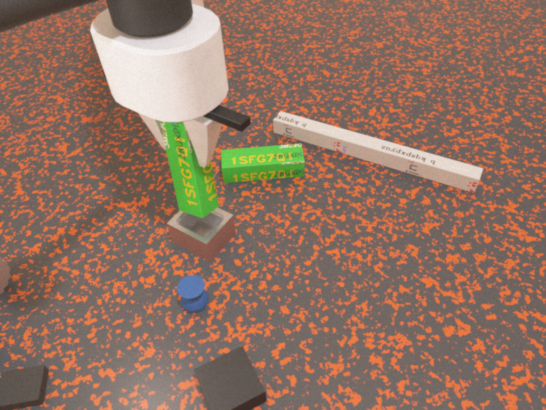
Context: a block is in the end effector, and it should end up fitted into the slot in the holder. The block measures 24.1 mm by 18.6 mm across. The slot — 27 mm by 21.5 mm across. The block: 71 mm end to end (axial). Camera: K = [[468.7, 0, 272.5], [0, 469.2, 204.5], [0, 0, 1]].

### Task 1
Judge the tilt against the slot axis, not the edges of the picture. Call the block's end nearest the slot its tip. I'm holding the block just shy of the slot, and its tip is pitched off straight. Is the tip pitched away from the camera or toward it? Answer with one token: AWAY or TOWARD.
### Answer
TOWARD
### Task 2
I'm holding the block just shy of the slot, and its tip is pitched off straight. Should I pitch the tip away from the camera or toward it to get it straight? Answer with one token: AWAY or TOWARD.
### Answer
AWAY
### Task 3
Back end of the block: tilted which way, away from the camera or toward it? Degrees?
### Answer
Away from the camera, 16°
